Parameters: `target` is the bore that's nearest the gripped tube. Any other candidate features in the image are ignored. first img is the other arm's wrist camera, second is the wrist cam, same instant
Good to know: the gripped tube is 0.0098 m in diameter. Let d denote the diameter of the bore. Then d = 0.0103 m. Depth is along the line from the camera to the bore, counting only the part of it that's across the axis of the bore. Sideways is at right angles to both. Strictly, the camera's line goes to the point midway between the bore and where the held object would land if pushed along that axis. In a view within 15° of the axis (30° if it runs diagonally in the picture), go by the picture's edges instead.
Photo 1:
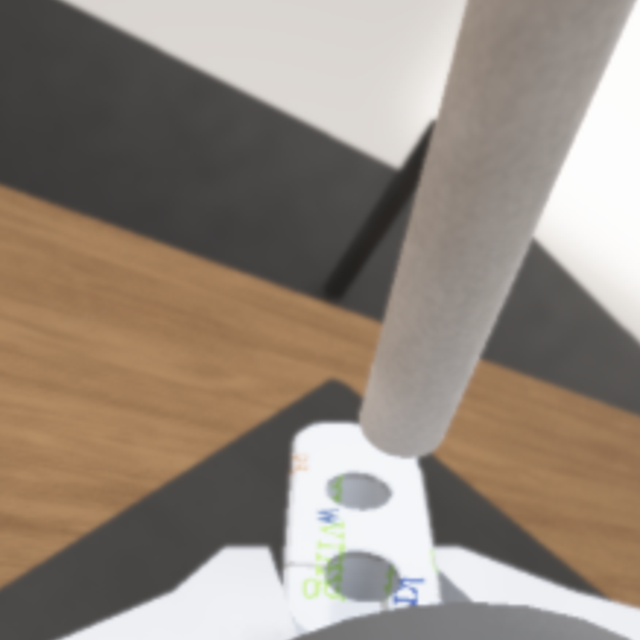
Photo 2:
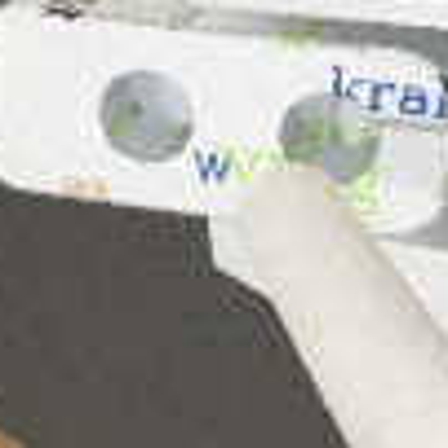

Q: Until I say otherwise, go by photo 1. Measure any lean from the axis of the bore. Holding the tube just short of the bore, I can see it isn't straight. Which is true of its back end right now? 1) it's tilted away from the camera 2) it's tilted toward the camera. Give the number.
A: 2
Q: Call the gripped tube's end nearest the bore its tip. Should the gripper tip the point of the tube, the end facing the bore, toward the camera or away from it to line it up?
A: Toward the camera
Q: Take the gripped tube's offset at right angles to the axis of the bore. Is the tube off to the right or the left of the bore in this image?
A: The right
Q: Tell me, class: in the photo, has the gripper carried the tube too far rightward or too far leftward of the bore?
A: It has carried it too far rightward.
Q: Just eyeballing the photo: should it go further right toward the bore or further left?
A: It should go further left.
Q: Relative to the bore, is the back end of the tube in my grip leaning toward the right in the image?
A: Yes
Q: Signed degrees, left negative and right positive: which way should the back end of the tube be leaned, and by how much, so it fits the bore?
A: -5.3°
